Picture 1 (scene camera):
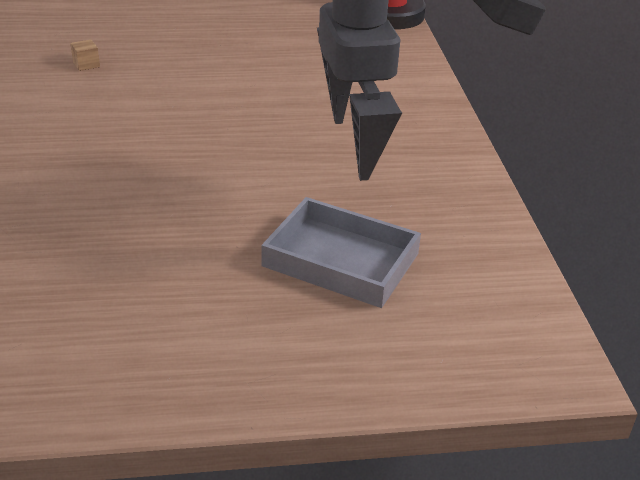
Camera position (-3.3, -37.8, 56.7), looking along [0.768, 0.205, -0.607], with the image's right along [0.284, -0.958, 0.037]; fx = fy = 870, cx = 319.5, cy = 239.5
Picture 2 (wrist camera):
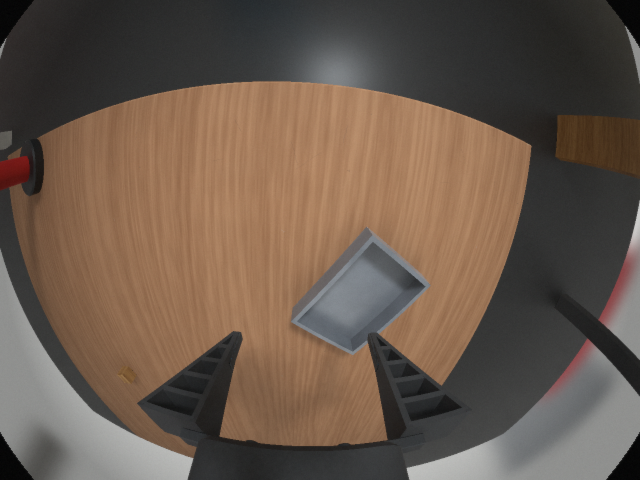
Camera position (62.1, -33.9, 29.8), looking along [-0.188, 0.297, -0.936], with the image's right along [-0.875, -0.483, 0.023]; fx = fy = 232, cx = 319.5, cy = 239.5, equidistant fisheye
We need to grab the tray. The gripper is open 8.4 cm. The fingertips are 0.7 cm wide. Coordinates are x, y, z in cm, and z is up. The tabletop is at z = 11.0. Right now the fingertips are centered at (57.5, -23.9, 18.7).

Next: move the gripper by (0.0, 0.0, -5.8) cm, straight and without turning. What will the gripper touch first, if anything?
Nothing
